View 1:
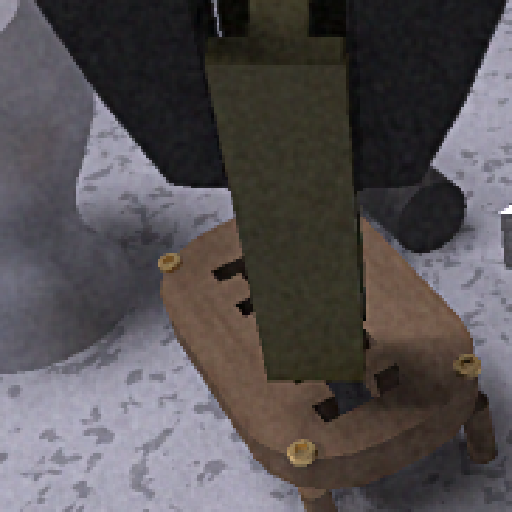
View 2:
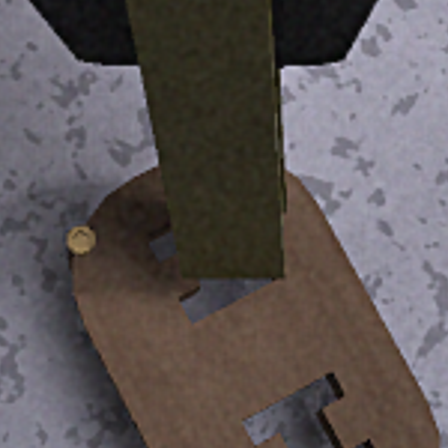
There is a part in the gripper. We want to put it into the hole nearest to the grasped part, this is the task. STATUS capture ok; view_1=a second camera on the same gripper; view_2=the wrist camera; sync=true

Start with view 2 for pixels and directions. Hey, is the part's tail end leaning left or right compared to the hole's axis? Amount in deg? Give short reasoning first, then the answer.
Lower end at [235, 235]
50 mm back along its center line: [210, 33]
If it were straight, that would be at [274, 148]
The difference has a component of 63.4 px left
At about 8.44 px/mm, that's 63.4 / 8.44 = 7.5 mm
Its tail end leans asin(7.5 / 50) = 9° that way, so its lower end points right
=> Left, 9°
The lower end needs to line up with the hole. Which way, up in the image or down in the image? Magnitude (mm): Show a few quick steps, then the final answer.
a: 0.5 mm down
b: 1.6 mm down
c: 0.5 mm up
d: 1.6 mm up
Lower end at [235, 235], hole at [212, 257]
Gap along the axis ≈ 10.1 mm
Pushed straight in, it lands at [229, 247]
Its miss has a component of 9.8 px up in the image
Scale that way ≈ 6.18 px/mm
Offset = 9.8 / 6.18 = 1.6 mm
=> b
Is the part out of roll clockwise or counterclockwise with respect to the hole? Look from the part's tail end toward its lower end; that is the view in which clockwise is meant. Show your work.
Across its lower end, its midline runs from [185, 235] to [285, 235]
Matched to the hole, that would run from [191, 257] to [279, 212]
So it's rolled about 31° clockwise
=> Clockwise
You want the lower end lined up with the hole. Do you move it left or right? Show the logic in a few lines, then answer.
Lower end at [235, 235], hole at [212, 257]
Gap along the axis ≈ 10.1 mm
Pushed straight in, it lands at [229, 247]
Its miss has a component of 16.7 px right
Scale that way ≈ 6.29 px/mm
Offset = 16.7 / 6.29 = 2.7 mm
=> Left
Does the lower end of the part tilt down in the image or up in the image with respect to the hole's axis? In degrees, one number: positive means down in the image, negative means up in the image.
17
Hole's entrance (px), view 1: [346, 374]
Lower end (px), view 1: [317, 339]
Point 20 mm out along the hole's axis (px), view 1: [322, 285]
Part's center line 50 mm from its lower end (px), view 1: [294, 148]
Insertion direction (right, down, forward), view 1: [0.16, 0.74, 0.65]
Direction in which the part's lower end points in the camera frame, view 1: [0.00, 0.52, 0.85]
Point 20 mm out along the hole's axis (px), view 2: [223, 231]
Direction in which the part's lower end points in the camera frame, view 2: [0.00, 0.52, 0.85]
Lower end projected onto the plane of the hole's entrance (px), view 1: [330, 383]
